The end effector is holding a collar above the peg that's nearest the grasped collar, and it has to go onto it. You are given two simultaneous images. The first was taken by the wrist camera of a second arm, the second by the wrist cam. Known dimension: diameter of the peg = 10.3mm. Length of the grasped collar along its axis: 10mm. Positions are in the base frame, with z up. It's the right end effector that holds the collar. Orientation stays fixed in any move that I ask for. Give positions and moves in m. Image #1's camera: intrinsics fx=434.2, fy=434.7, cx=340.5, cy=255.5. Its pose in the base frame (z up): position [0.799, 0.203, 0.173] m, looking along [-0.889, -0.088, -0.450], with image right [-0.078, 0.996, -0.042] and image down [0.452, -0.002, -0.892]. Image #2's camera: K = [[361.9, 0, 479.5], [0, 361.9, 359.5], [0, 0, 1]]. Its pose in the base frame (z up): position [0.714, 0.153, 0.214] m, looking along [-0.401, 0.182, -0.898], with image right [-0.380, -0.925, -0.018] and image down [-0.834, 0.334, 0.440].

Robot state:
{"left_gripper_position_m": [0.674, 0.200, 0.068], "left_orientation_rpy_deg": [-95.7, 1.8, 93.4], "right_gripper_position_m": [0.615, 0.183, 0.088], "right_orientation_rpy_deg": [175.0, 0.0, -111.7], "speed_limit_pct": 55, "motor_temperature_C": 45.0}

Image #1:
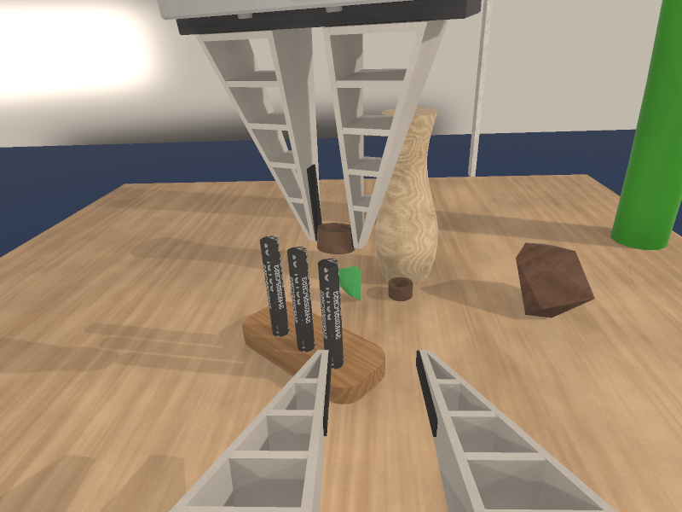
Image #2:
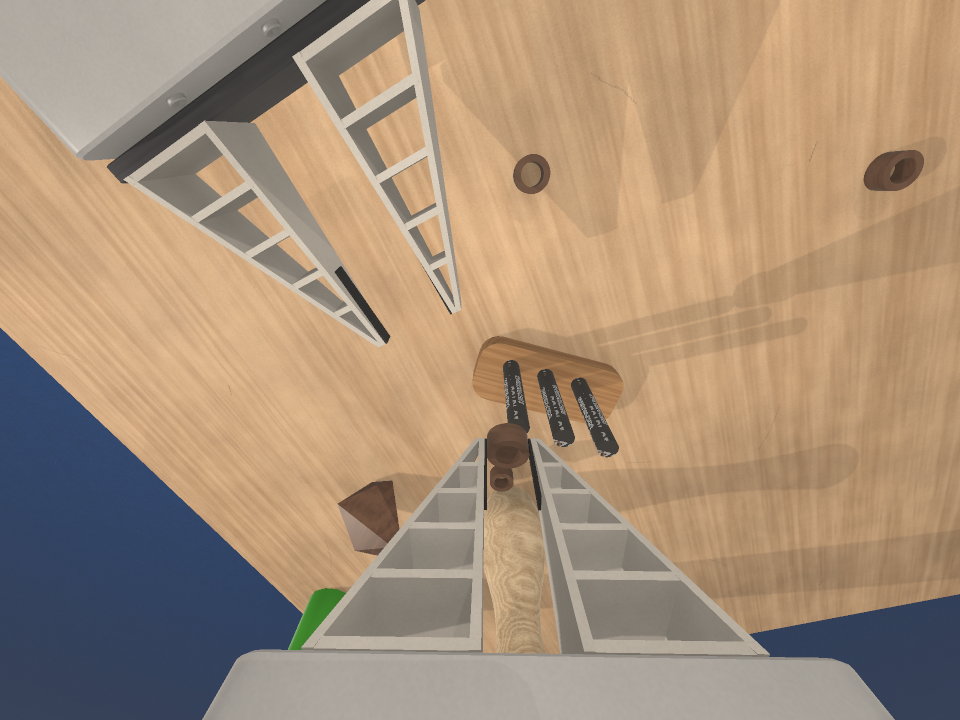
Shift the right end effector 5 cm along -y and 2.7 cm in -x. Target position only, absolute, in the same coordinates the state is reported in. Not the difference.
[0.588, 0.133, 0.088]
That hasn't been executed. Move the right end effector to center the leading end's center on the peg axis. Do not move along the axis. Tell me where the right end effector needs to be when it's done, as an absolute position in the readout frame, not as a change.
[0.610, 0.178, 0.088]
